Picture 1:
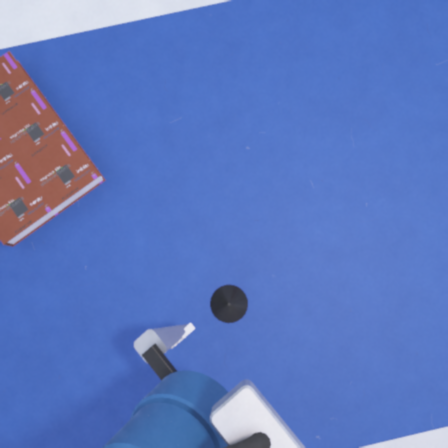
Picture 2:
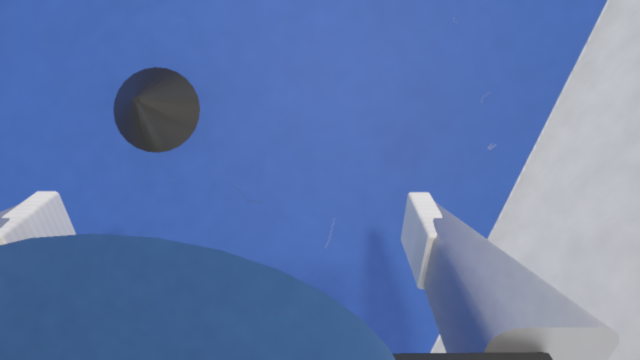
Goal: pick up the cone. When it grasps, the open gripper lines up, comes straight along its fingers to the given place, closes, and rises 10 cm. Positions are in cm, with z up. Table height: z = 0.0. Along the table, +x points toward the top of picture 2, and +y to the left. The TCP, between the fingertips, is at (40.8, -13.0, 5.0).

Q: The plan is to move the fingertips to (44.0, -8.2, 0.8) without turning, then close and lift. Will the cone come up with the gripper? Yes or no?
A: No

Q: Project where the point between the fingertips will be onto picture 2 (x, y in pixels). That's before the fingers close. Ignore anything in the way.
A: (151, 134)

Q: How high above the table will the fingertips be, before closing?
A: 0.8 cm

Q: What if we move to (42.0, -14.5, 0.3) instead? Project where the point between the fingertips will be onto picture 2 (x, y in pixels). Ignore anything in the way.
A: (294, 180)

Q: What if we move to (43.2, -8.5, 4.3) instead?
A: (112, 142)

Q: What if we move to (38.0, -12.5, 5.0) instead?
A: (223, 304)

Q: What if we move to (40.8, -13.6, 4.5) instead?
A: (260, 215)

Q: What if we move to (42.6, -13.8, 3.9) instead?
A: (269, 162)
